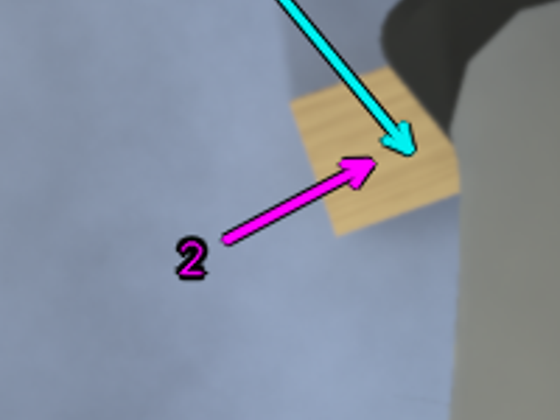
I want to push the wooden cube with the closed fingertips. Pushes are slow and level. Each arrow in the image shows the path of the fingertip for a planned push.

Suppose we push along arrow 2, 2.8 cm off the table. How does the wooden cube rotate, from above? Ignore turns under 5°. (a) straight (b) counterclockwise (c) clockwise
b
